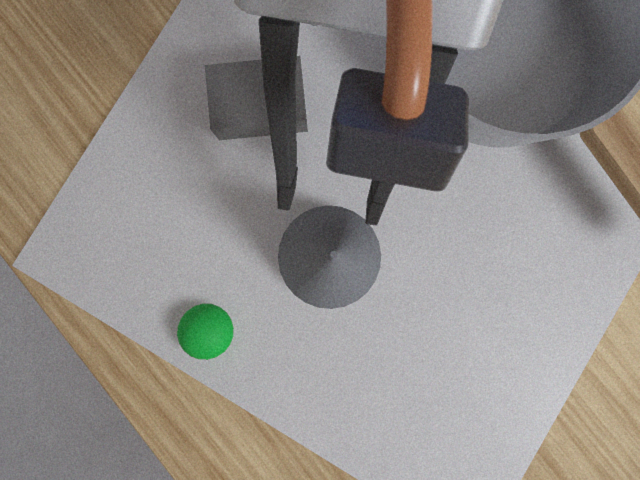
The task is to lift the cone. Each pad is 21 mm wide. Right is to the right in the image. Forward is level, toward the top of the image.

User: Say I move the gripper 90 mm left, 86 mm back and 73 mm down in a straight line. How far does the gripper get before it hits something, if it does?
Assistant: About 13 mm
